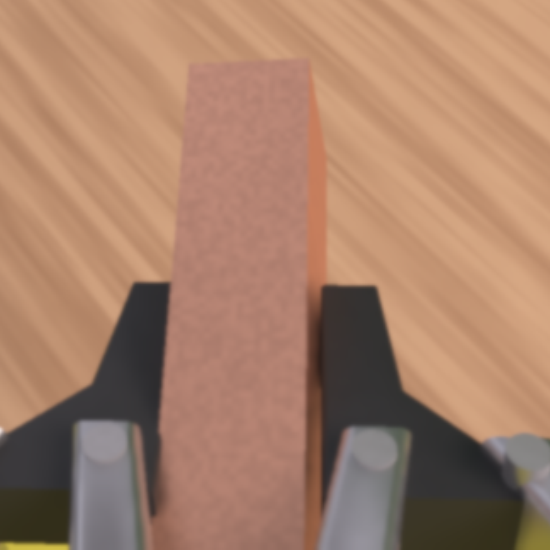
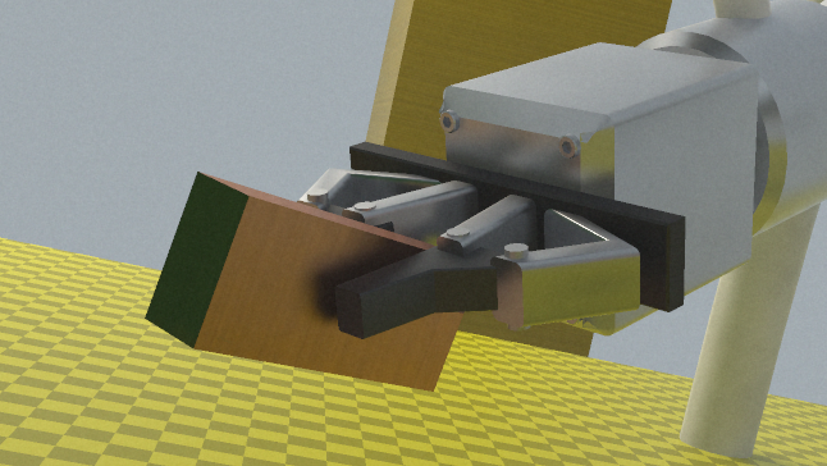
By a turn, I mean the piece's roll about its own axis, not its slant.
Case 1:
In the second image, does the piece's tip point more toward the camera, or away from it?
Toward
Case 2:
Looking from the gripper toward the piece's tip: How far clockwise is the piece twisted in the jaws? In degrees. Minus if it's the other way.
-6
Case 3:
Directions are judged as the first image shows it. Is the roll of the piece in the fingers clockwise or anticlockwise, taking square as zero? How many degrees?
Anticlockwise, 6°
